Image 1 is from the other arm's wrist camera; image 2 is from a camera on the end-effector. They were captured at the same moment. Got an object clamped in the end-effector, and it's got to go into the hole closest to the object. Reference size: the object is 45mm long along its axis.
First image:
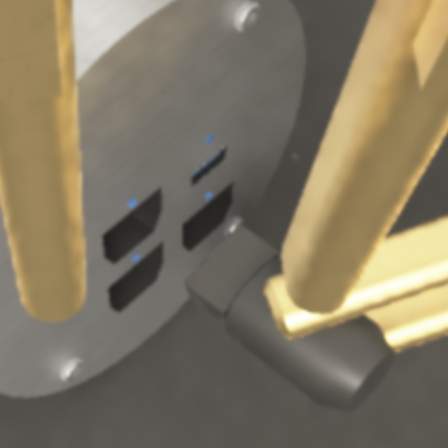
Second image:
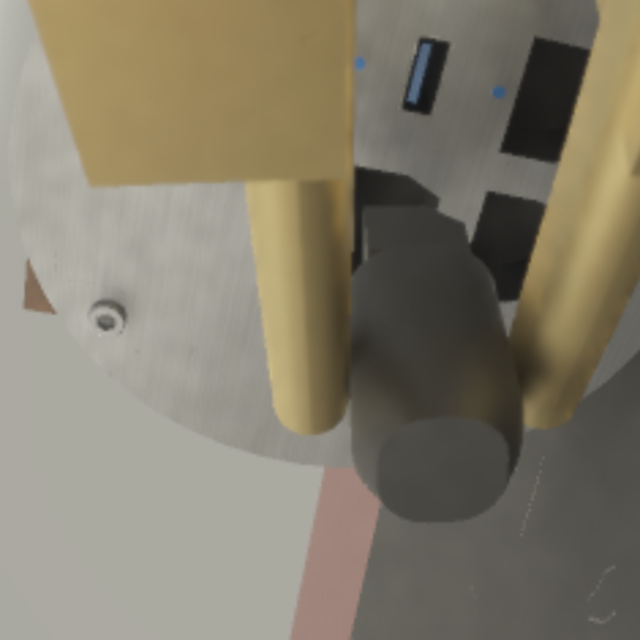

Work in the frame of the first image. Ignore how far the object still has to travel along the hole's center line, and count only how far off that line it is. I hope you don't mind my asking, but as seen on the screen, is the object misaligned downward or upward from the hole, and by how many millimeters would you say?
Upward, 4.8 mm

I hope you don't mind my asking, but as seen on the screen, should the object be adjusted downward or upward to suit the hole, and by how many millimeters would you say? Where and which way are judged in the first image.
Downward, 4.8 mm

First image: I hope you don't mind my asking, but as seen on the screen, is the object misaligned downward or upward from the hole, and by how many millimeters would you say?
Upward, 4.8 mm

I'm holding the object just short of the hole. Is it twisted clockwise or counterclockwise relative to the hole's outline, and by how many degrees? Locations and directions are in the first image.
Counterclockwise, 13 degrees.

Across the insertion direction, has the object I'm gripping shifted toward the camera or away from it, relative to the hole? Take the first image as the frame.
It has shifted away from the camera.
